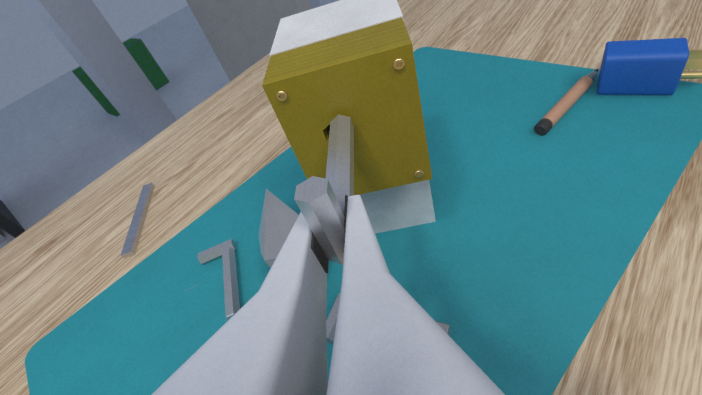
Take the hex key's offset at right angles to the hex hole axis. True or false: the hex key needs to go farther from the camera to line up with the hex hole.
True
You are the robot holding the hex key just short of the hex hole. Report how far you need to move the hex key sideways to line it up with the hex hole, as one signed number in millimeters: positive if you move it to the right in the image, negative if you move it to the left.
-2.9 mm
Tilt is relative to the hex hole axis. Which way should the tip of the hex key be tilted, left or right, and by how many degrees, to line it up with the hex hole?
Left, 2 degrees
